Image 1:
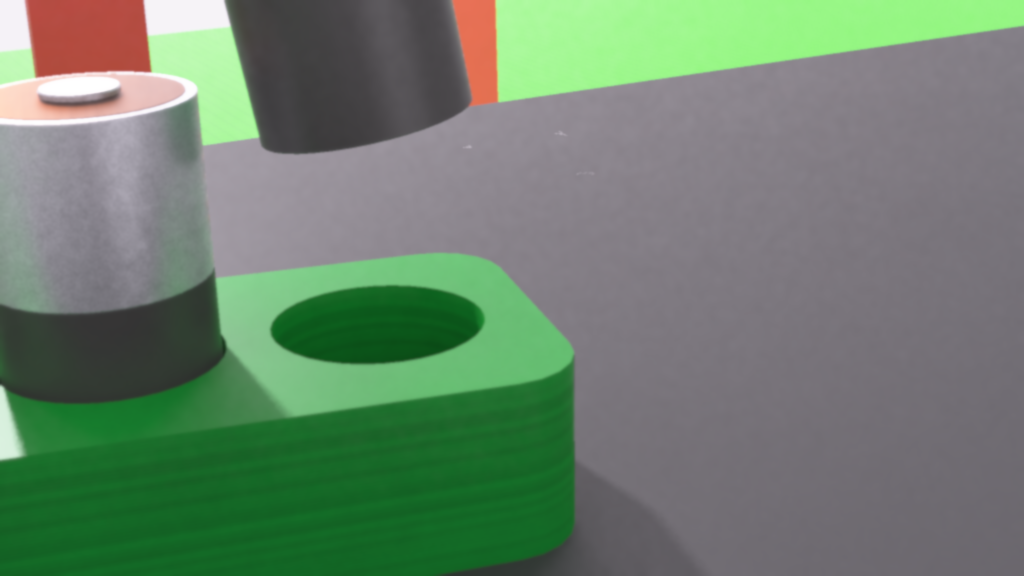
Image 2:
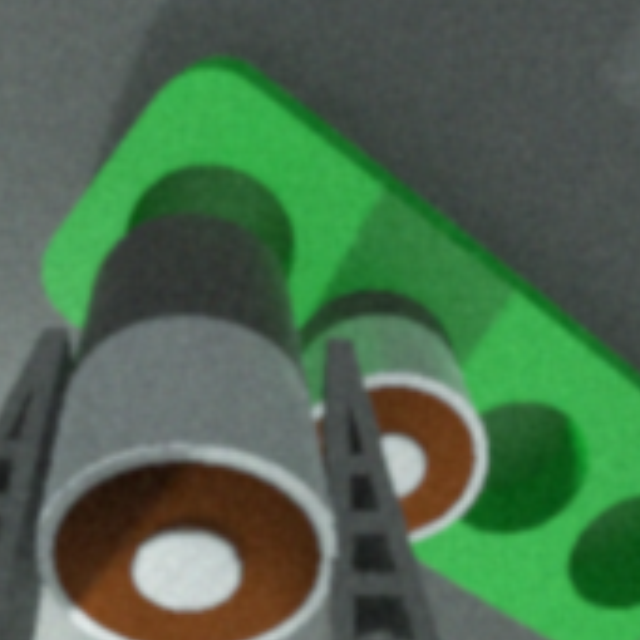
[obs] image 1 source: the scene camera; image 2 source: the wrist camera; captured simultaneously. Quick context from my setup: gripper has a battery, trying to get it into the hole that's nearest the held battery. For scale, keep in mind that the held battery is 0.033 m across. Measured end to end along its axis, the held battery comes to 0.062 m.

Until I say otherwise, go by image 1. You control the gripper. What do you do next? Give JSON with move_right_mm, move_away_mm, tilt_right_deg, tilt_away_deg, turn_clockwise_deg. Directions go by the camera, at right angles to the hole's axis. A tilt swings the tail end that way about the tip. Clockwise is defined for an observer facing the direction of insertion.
{"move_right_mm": -0.1, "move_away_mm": -0.1, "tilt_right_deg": 10, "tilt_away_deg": -2, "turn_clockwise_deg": 0}
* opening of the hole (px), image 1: (378, 322)
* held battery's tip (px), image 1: (367, 122)
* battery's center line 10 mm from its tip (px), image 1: (352, 58)
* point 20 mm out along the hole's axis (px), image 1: (371, 202)
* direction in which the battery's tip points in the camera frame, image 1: [0.19, 0.92, 0.33]
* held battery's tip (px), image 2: (190, 304)
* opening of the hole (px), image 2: (208, 248)
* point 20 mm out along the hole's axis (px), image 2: (198, 280)
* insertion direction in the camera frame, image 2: [0.00, -0.22, 0.98]
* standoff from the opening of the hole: 32.8 mm
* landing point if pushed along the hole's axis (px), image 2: (208, 248)
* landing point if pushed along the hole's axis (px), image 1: (378, 321)
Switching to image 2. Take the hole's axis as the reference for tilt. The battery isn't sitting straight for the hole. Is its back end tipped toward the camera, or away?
Away
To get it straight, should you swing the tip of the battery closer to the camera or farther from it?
farther
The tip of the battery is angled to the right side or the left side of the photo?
It is angled to the left side.
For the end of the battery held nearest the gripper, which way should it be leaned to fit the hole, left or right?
left
